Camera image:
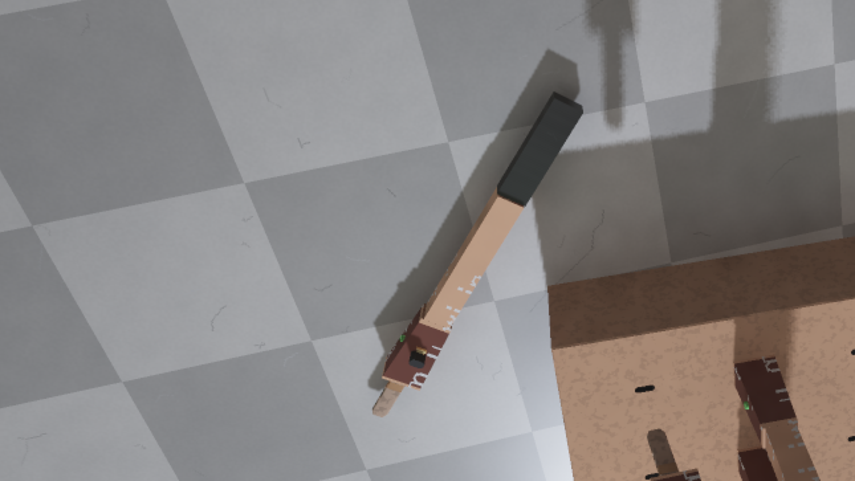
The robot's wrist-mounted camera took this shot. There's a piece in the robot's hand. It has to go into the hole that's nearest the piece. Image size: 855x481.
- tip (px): (654, 431)
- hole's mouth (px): (644, 389)
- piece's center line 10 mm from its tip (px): (668, 472)
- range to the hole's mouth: 16.7 cm
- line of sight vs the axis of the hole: 45 deg
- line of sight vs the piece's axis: 48 deg
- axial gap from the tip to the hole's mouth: 11.0 mm
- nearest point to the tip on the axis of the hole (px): (653, 430)
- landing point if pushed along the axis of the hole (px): (645, 389)
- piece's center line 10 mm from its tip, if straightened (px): (663, 474)

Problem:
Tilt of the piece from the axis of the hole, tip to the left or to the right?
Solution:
left

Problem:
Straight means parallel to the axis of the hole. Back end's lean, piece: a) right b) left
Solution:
a

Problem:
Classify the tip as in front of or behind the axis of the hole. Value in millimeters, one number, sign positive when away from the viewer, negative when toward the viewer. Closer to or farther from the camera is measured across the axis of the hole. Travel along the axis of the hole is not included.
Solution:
0.1

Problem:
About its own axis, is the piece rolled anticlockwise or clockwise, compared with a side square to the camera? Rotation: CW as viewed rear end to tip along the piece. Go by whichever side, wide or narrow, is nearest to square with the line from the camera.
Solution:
clockwise
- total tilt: 6 deg
